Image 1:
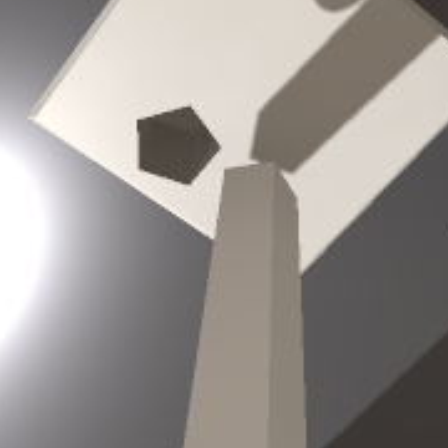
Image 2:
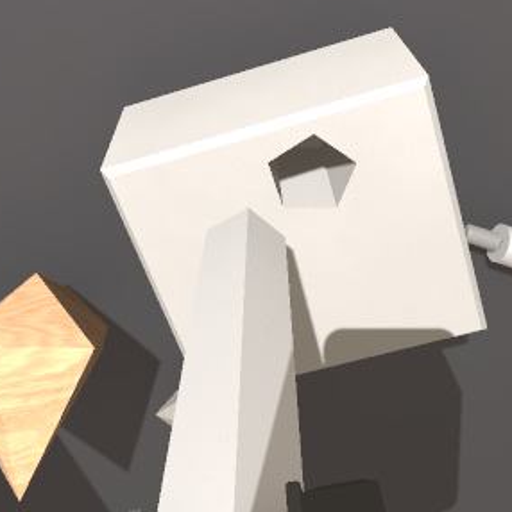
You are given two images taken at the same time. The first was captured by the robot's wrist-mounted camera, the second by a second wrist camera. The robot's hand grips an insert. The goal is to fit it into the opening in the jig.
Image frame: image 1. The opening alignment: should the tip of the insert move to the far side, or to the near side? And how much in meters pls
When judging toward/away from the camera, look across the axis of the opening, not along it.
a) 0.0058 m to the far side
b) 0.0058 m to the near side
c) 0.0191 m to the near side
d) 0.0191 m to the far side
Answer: b
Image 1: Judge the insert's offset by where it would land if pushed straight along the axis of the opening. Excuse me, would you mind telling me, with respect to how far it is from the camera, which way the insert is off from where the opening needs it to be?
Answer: Too far from the camera
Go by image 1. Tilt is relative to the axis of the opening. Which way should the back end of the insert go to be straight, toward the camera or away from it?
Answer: Toward the camera, by 6.2°.
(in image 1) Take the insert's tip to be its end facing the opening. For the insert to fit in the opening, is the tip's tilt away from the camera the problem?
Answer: No
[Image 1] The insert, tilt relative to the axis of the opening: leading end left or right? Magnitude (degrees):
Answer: Right, 4.5°
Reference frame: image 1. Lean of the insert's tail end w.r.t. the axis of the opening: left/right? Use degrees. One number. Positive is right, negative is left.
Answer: -4.5
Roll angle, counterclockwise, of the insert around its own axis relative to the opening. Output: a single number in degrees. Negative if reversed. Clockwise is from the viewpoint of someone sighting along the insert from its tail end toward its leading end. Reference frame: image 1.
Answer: -3.9
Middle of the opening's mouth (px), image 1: [175, 146]
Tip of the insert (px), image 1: [255, 193]
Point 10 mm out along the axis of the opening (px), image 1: [172, 165]
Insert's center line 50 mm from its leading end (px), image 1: [243, 383]
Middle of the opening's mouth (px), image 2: [311, 175]
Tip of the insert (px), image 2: [244, 245]
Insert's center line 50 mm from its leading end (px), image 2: [236, 405]
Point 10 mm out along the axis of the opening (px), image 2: [316, 198]
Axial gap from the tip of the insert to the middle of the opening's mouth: 0.0110 m
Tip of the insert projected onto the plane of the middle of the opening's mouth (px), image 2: [244, 217]
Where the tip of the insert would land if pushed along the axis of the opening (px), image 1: [253, 170]
